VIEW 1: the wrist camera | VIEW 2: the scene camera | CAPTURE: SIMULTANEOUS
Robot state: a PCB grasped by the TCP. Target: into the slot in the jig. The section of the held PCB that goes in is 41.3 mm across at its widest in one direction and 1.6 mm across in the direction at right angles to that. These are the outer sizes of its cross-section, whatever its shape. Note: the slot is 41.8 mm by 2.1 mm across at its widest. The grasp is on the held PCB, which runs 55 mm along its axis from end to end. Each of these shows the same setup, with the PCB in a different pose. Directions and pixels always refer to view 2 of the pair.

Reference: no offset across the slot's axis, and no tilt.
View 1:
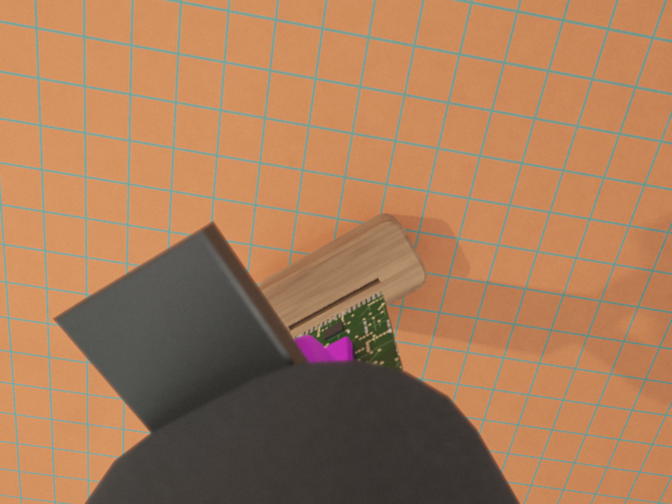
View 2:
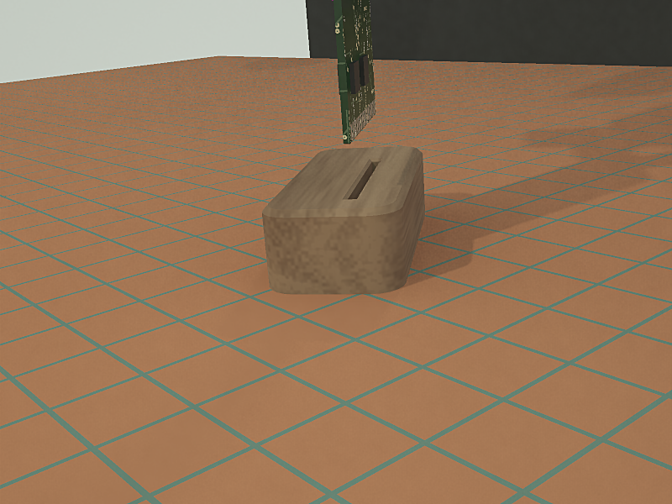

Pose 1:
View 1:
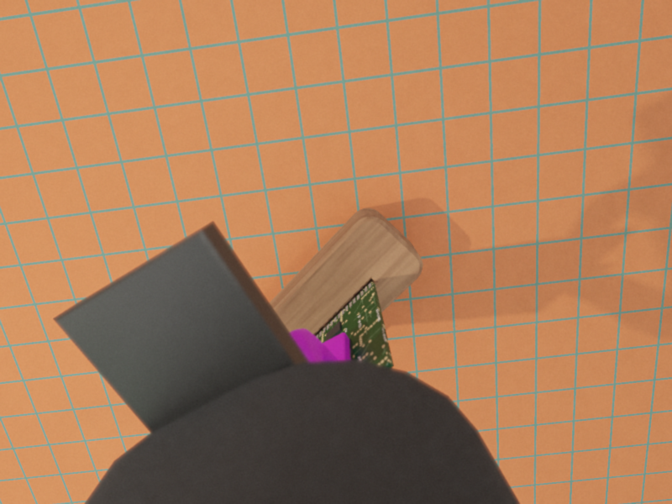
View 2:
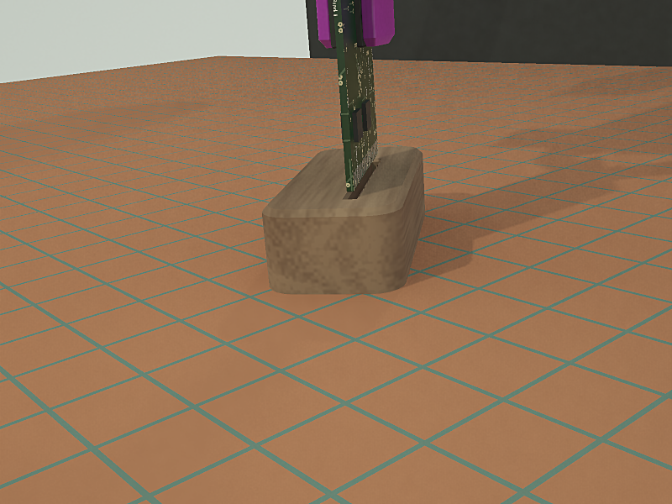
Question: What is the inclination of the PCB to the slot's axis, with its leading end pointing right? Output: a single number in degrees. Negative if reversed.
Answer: 0
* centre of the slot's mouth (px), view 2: (364, 176)

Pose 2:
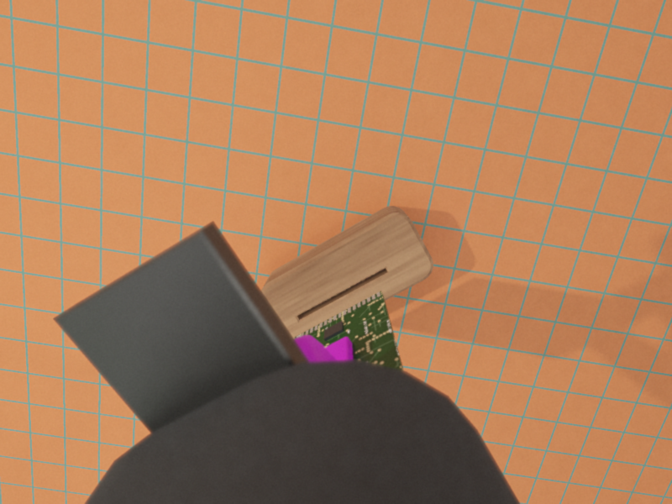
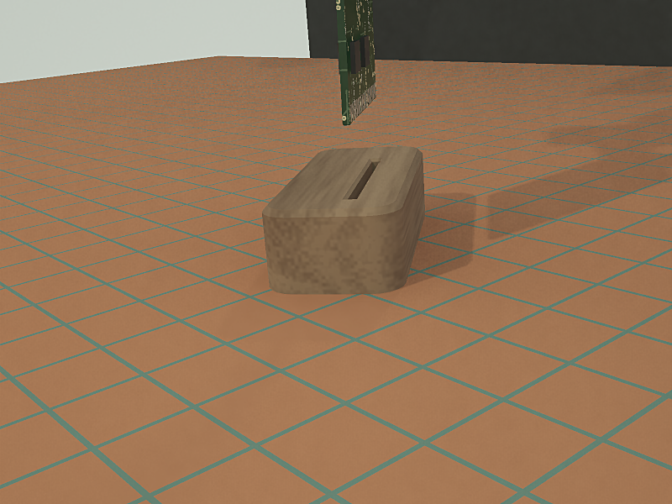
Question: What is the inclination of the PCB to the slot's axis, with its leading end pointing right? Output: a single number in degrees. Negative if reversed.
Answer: -1
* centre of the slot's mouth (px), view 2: (364, 176)
